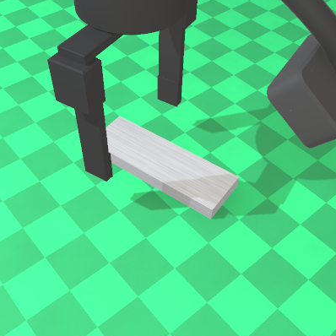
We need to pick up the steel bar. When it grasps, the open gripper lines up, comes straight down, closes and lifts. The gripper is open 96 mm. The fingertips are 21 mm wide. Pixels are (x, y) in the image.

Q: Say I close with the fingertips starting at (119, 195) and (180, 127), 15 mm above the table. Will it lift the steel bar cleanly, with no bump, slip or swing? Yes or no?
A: No
